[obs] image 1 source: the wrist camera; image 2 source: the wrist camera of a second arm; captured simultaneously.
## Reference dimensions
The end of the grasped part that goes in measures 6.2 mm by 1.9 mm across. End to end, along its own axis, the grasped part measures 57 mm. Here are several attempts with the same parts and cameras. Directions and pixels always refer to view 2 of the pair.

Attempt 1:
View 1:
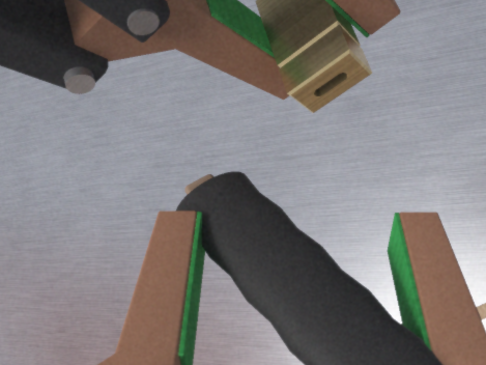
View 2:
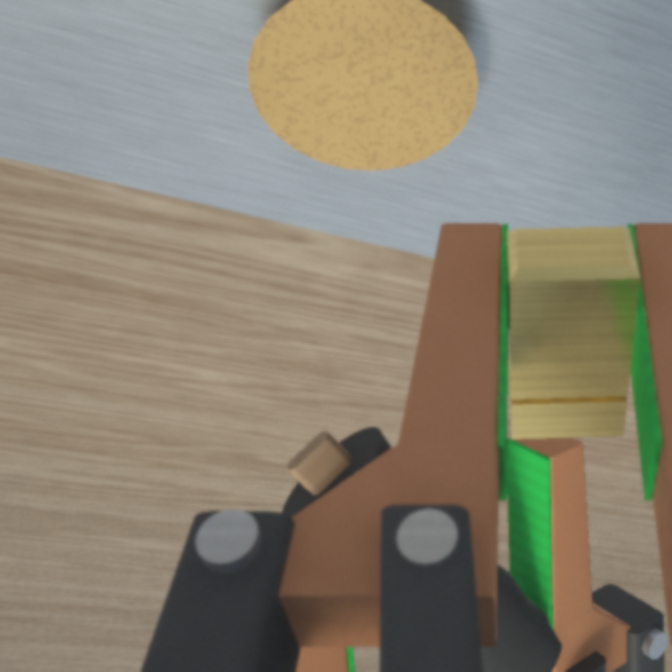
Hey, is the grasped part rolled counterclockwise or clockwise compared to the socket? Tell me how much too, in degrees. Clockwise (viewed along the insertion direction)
clockwise, 36°
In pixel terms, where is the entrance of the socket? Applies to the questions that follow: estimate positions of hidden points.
(565,412)
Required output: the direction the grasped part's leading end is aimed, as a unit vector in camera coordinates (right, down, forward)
[-0.45, -0.69, -0.57]

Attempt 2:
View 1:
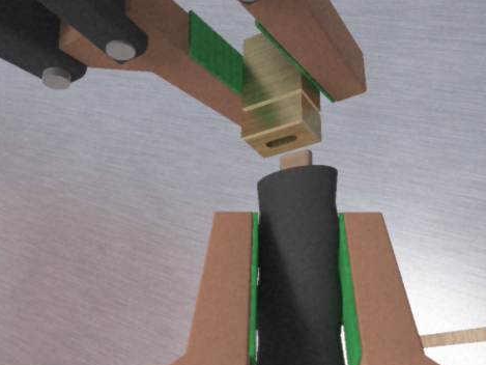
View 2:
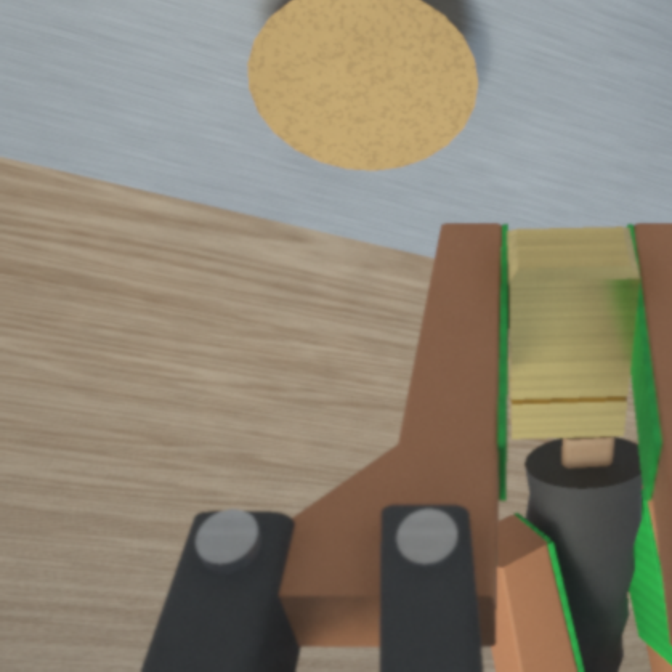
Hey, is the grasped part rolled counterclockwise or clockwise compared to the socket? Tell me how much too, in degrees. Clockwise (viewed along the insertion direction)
clockwise, 2°
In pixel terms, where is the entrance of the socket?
(565,412)
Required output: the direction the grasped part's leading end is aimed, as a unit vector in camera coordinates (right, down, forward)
[0.00, -0.77, -0.63]
